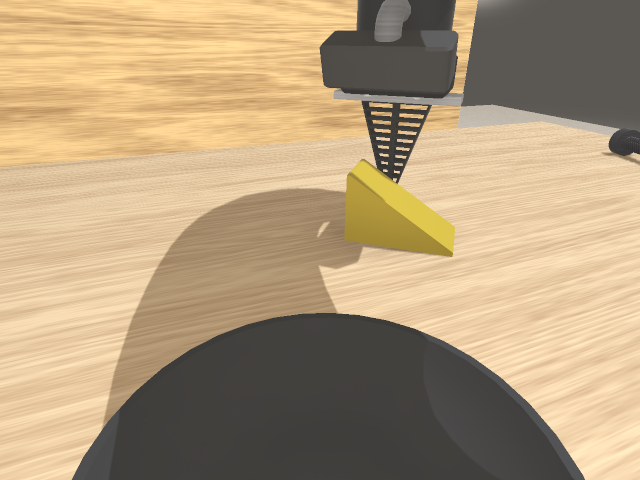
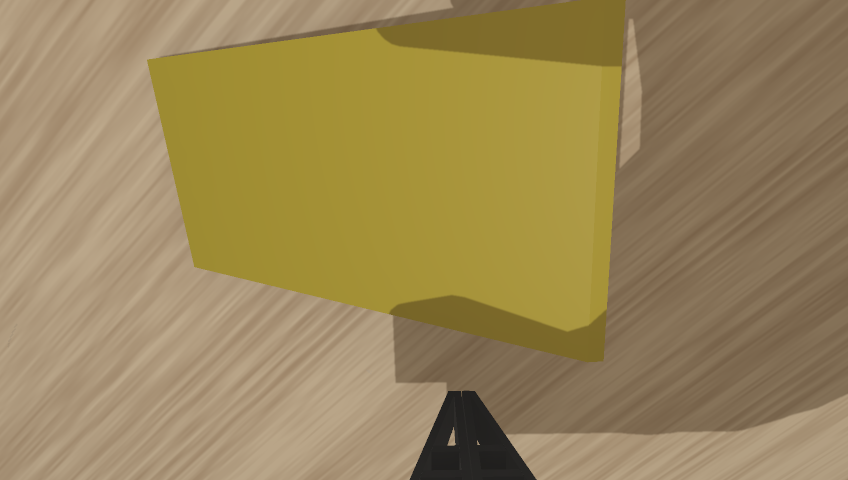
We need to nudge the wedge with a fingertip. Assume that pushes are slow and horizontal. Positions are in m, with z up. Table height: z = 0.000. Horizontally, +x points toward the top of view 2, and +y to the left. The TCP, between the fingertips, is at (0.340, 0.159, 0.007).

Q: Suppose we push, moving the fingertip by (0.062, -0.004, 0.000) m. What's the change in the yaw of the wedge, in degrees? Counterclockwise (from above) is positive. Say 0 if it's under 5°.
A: 25
